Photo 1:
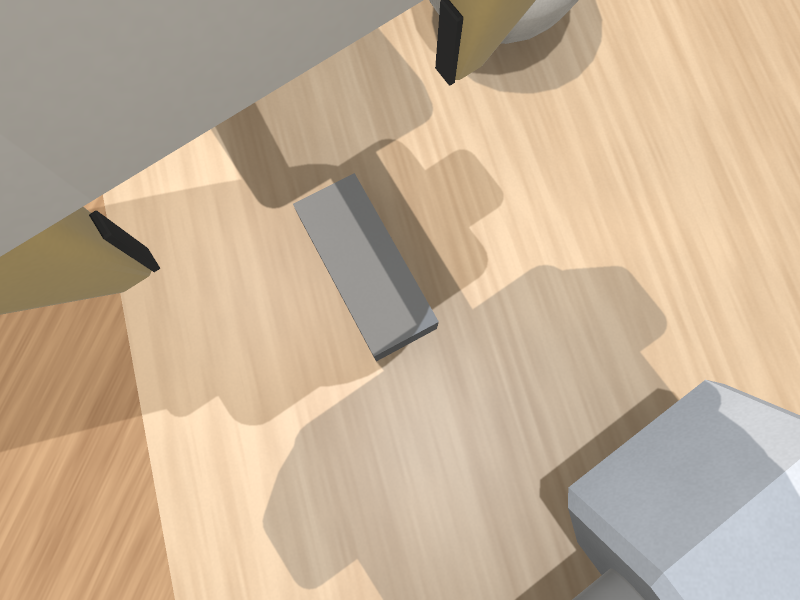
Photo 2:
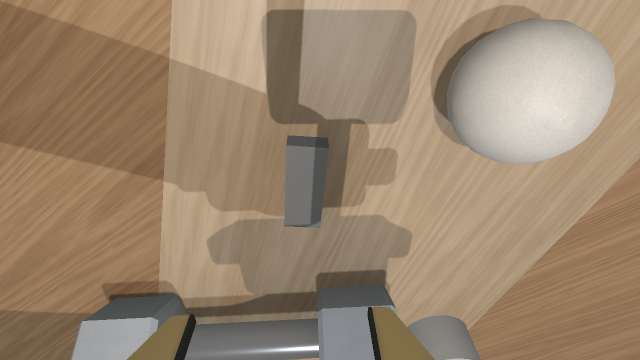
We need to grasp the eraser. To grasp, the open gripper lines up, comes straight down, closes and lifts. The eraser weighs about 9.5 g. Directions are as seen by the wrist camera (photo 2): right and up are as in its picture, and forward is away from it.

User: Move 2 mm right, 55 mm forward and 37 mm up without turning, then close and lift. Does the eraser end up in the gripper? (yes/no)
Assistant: no

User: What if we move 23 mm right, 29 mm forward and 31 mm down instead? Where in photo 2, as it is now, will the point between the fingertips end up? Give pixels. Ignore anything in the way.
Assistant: (343, 358)

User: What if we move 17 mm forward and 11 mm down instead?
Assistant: (287, 322)

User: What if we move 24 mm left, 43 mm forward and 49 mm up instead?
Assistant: (242, 171)

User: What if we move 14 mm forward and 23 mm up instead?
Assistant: (286, 238)

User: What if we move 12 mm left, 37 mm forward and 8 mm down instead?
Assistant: (264, 296)

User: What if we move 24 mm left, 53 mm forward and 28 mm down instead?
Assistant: (246, 325)
